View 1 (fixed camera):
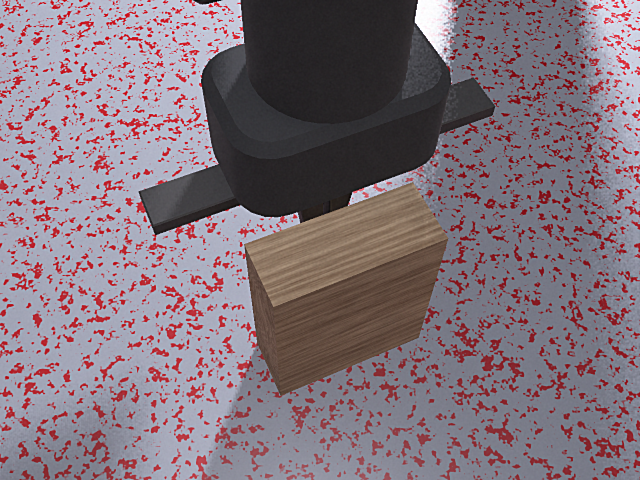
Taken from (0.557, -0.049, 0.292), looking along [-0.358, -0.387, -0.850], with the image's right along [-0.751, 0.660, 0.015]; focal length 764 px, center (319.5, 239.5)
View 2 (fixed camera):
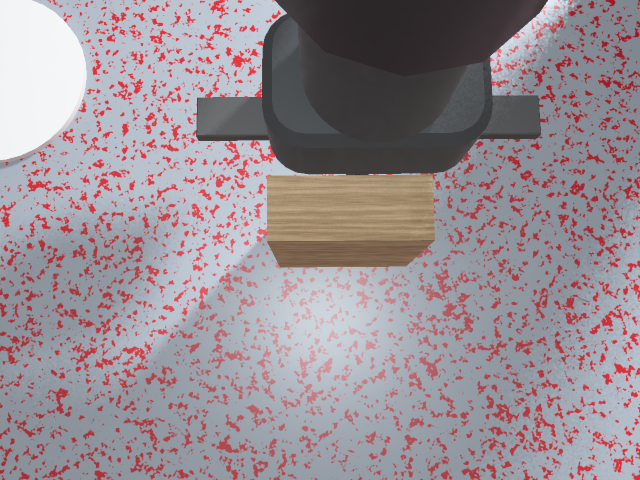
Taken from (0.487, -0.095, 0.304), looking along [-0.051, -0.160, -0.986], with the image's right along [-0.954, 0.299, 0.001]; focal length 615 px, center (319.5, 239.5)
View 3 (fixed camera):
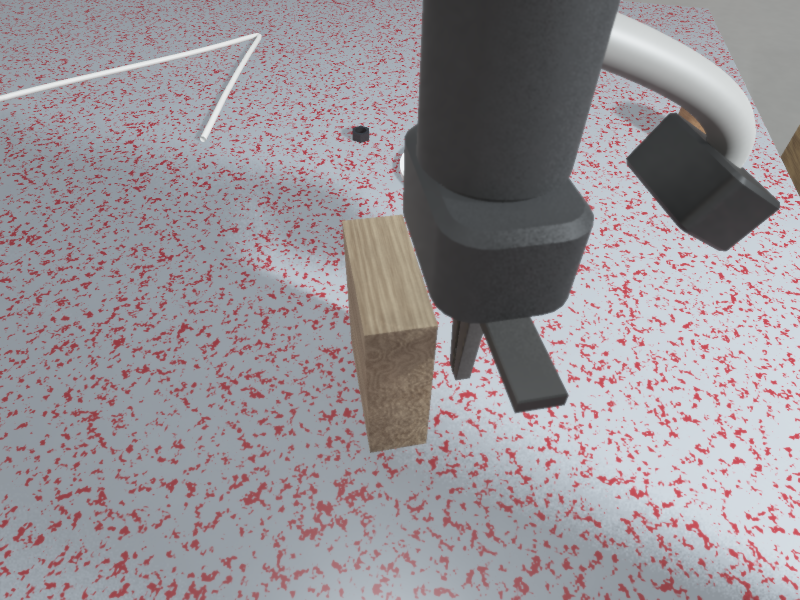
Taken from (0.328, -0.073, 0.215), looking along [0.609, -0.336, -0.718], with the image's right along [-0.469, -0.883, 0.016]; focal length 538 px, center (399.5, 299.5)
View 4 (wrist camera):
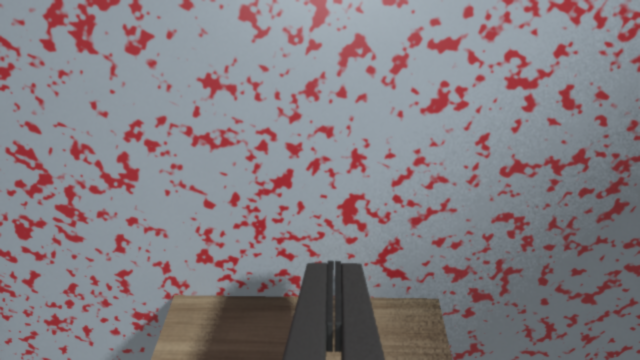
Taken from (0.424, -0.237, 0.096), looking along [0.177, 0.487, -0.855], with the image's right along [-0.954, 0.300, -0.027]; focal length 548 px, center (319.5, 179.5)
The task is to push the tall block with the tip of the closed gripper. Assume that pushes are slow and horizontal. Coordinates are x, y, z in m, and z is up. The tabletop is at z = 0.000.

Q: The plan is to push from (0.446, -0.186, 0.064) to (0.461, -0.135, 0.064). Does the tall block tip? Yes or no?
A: Yes
